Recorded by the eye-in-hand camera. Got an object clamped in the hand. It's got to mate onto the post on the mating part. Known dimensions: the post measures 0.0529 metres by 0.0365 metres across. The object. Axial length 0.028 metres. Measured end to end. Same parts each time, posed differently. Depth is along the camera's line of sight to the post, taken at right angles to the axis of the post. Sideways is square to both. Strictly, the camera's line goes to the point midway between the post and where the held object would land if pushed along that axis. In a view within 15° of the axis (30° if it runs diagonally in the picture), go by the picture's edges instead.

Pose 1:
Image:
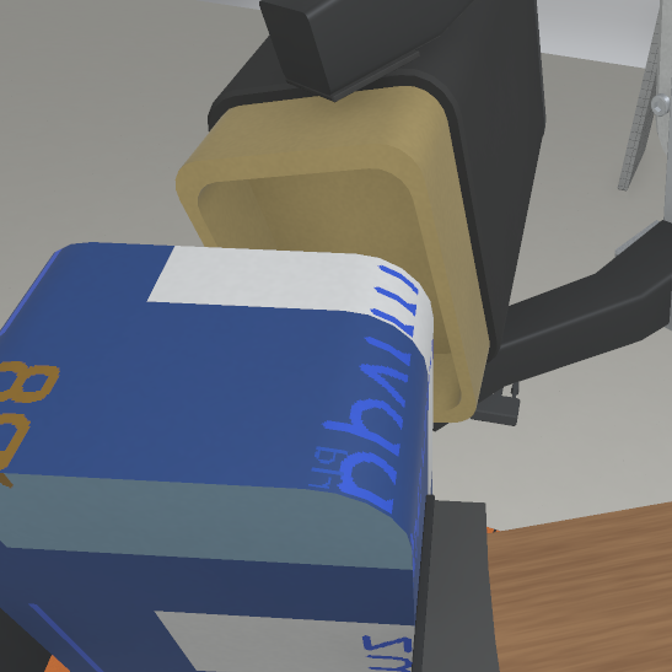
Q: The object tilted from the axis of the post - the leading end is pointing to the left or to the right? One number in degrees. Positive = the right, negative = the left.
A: -7

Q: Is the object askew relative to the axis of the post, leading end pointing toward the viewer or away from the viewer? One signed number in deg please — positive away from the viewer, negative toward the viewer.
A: 4

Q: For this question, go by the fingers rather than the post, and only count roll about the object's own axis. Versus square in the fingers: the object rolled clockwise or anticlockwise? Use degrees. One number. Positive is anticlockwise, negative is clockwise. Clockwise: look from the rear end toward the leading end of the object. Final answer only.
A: 0

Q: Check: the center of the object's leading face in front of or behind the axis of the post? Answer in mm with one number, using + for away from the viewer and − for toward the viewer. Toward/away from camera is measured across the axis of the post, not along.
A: -3

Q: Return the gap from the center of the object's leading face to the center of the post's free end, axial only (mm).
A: 28 mm

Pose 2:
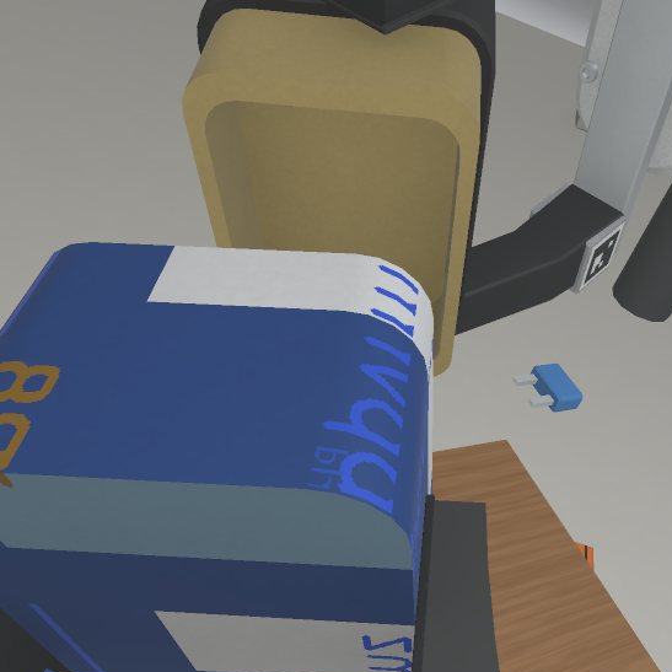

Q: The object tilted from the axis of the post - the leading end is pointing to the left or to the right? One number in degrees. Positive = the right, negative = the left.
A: 2

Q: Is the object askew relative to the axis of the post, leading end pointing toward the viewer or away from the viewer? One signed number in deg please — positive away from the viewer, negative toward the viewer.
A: 5

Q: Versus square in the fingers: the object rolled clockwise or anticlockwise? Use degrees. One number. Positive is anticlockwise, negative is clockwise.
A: 0

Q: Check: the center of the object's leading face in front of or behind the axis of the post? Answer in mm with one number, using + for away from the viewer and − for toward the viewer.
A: 5

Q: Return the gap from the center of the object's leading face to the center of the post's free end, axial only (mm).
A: 29 mm

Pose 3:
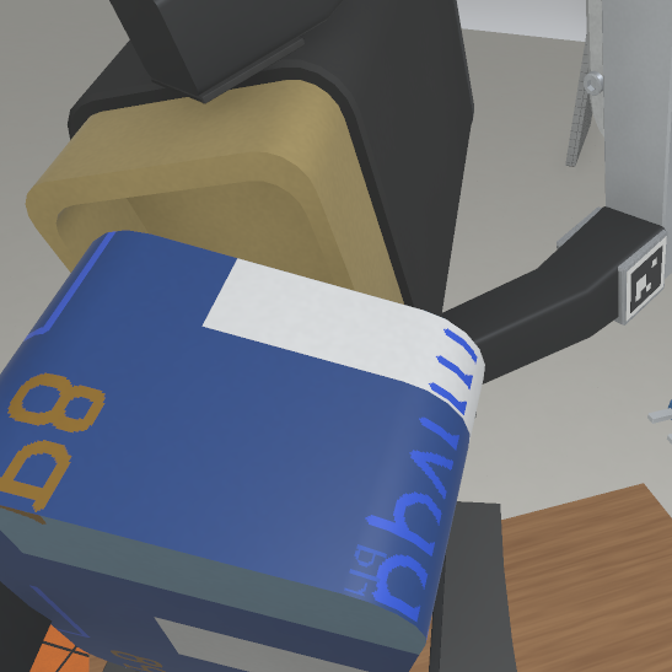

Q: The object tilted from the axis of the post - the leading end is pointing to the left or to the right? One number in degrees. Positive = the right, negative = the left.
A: 3

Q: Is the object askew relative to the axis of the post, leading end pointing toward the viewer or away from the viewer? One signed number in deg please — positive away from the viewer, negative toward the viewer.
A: -6

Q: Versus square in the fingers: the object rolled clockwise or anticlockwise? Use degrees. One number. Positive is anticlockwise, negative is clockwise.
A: -10

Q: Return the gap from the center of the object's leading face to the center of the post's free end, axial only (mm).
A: 13 mm

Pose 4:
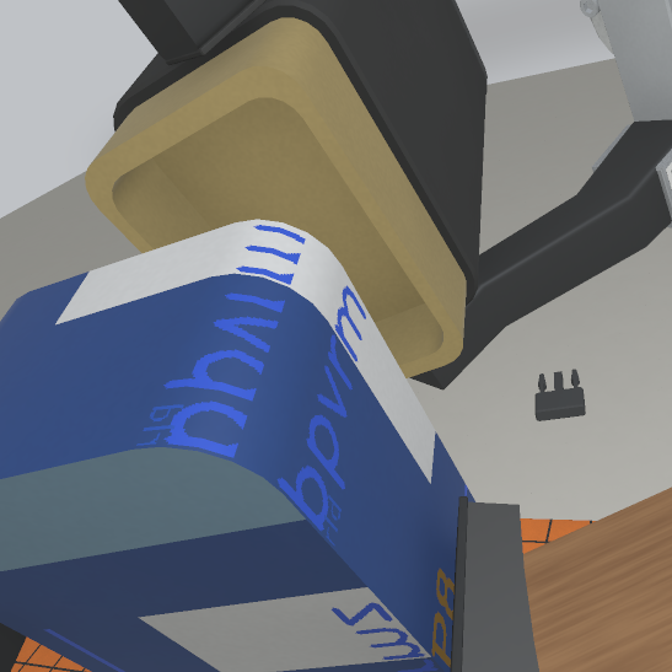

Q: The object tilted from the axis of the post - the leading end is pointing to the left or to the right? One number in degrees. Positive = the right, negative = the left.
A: 0

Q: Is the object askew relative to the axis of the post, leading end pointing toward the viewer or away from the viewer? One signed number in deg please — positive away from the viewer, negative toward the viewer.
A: 0

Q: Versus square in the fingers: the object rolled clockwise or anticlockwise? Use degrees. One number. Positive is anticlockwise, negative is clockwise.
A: 21

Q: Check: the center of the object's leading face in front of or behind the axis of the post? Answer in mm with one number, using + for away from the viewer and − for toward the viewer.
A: 3

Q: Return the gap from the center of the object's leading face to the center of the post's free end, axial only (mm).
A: 29 mm

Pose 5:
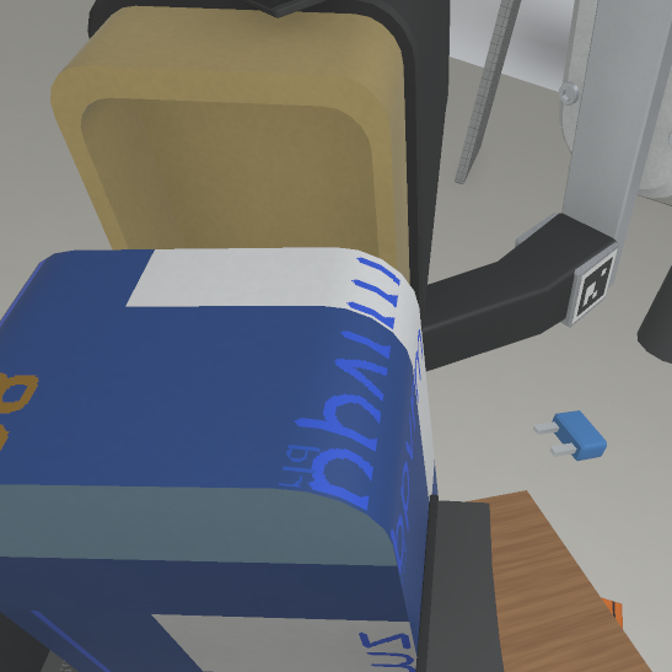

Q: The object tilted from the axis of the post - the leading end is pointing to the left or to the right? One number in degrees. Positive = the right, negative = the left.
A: 0

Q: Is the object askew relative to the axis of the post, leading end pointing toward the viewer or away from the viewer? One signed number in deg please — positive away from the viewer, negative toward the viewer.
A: 0

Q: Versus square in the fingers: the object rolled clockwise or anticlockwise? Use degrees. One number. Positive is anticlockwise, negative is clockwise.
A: 4

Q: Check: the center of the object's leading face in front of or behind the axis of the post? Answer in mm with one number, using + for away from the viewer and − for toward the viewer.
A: 9

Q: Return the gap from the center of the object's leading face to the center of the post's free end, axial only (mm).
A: 17 mm

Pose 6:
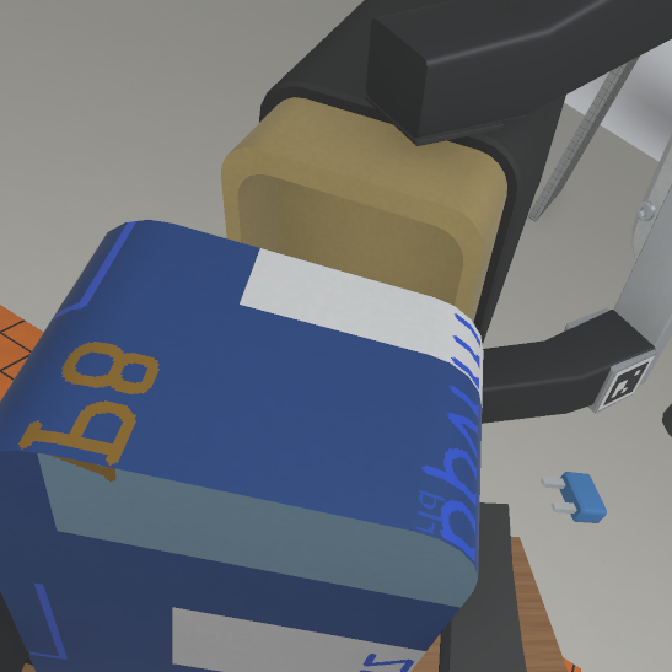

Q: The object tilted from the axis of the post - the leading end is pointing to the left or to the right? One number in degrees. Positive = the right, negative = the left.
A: -11

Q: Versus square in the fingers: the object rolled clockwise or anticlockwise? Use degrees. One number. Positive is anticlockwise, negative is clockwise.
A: -17

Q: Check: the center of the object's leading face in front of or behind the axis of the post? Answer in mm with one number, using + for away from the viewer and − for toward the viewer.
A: -3

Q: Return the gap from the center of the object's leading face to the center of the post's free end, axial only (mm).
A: 24 mm

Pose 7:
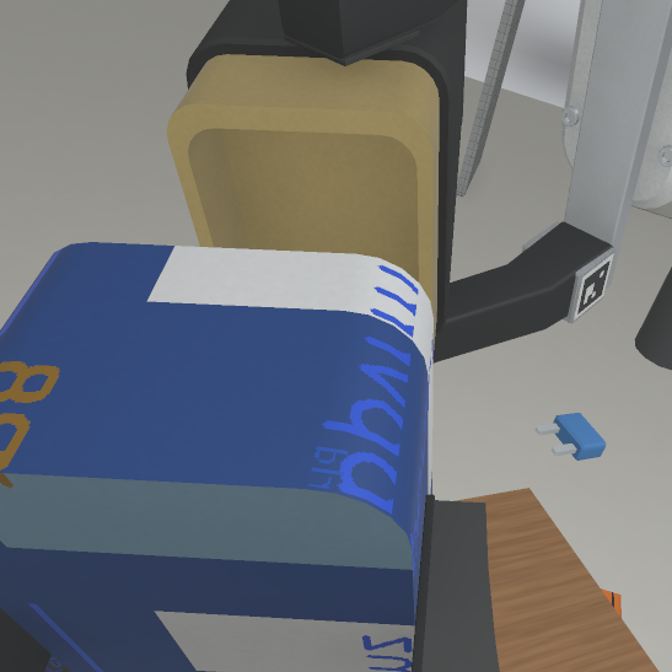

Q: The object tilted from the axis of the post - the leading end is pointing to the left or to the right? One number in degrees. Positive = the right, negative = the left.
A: 0

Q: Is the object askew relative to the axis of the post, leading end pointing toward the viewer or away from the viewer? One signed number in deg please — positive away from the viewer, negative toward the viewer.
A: 0

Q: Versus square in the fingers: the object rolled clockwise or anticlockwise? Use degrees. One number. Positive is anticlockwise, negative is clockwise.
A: 0

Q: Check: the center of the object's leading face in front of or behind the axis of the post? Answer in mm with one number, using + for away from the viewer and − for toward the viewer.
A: 0

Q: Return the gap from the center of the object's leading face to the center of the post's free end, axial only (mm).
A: 34 mm
